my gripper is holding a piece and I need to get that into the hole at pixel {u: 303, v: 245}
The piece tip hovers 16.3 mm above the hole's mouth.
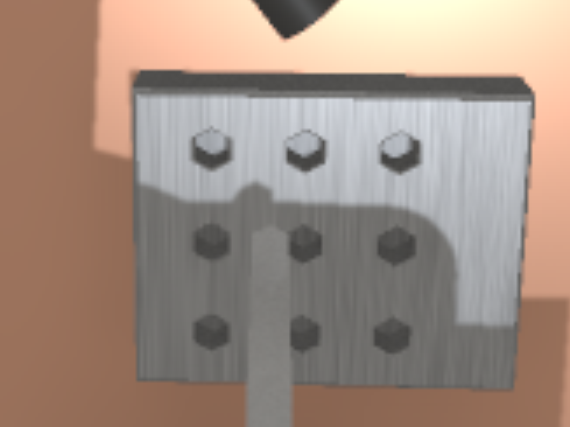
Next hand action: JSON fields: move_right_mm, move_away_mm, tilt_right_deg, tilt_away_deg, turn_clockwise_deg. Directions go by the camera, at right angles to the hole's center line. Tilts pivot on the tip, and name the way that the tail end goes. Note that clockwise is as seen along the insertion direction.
{"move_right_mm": 4.3, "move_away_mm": 7.6, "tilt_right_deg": 0, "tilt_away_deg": -9, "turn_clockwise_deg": 0}

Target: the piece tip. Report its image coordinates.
(270, 241)

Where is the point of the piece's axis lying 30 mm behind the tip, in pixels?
(269, 407)

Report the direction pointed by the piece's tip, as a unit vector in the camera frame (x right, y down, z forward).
[0.02, -0.40, 0.92]

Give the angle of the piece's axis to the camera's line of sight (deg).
33°

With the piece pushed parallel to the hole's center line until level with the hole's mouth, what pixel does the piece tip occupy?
(271, 194)
